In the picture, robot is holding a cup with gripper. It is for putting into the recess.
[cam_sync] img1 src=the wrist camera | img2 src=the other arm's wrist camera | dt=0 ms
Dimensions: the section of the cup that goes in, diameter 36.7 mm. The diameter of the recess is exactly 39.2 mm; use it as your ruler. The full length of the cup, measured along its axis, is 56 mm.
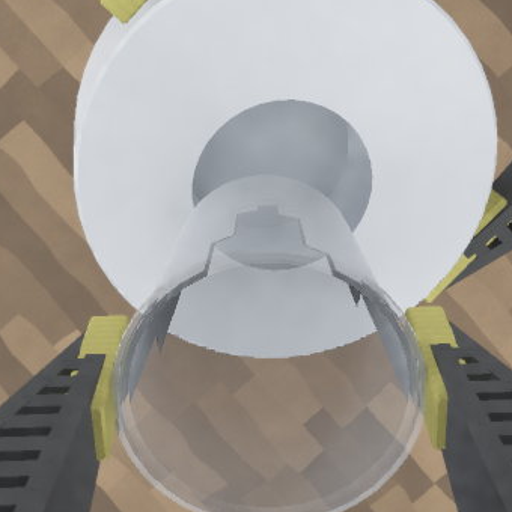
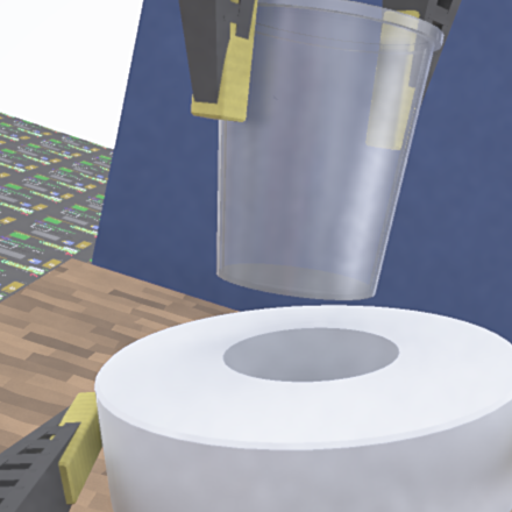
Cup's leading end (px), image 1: [265, 260]
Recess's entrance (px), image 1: [283, 188]
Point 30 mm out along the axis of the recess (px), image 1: [312, 250]
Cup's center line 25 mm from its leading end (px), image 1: [267, 312]
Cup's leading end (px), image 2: [296, 282]
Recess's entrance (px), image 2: [311, 351]
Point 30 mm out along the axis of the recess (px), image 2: [306, 215]
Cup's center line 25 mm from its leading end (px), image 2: [310, 171]
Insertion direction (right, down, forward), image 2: [0.03, 0.94, 0.33]
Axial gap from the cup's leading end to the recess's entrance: 13.5 mm
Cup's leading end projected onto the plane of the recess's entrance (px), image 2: [298, 337]
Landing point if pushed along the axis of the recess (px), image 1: [255, 232]

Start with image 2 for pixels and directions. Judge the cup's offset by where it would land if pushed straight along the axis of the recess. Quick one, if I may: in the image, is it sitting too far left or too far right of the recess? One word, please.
left

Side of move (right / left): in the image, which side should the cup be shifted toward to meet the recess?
Right

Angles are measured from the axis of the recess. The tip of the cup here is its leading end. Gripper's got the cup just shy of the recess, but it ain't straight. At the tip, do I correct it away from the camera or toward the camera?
Away

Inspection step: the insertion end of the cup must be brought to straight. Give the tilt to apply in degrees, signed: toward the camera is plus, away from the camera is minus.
-3°

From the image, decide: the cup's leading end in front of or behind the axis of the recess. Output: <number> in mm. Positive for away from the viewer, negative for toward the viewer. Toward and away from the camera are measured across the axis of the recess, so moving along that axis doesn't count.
11.3

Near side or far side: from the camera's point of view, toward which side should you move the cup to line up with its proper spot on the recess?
Near side

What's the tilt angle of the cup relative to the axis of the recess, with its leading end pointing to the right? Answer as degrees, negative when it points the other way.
-10

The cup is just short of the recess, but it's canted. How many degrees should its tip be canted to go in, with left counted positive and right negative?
-10°

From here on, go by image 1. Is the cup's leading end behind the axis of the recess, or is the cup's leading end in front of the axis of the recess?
Behind

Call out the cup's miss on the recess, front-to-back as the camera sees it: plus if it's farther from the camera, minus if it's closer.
+7.2 mm
